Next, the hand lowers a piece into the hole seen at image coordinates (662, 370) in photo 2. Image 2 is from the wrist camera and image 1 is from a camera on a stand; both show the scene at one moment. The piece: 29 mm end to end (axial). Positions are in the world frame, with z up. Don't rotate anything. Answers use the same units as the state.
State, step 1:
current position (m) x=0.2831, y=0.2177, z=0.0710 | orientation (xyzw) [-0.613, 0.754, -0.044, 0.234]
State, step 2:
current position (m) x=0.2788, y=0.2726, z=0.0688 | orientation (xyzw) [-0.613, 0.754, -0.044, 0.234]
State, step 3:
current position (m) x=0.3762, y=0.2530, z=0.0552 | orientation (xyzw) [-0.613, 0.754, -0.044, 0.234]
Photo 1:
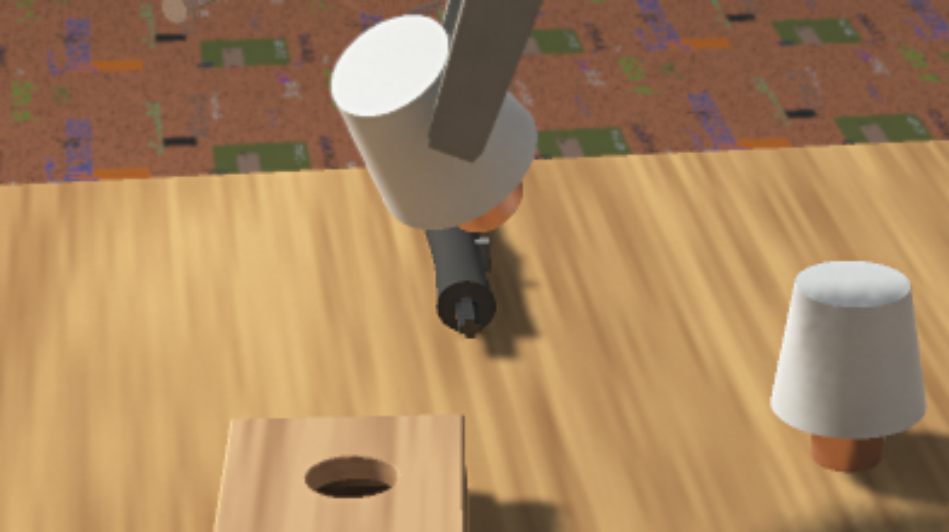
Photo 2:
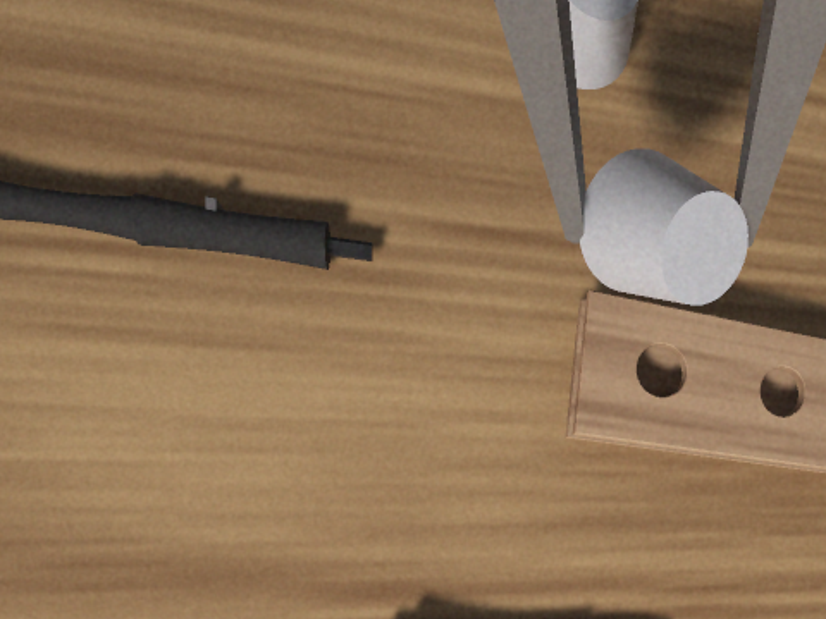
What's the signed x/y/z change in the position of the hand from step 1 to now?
x=0.0931, y=0.0353, z=-0.0158
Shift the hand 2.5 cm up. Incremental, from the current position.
x=0.0000, y=0.0000, z=0.0250
